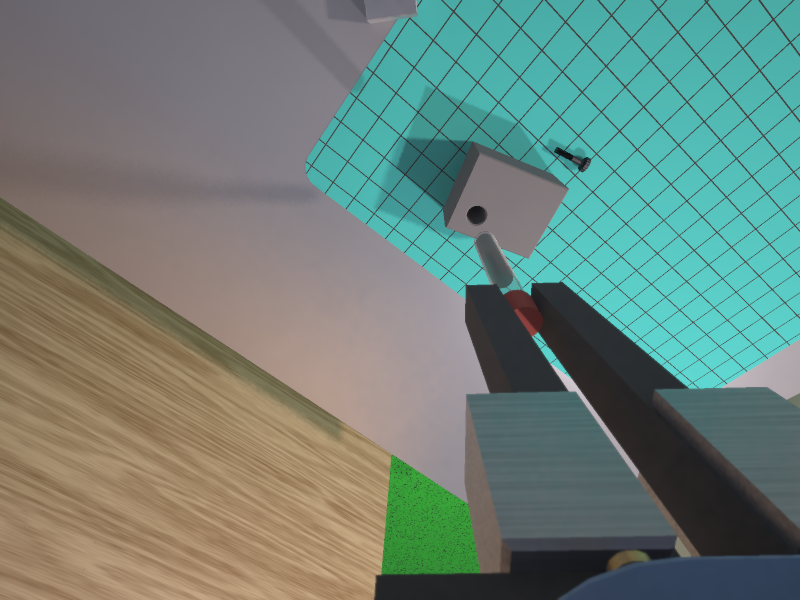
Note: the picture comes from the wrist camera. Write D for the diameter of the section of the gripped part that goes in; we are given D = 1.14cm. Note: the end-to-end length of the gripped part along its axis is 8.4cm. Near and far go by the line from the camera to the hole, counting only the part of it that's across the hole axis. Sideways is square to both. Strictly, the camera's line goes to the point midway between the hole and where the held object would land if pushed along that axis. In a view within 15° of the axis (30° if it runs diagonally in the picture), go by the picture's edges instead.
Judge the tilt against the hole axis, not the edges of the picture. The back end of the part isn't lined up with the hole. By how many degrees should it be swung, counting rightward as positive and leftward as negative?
-2.8°
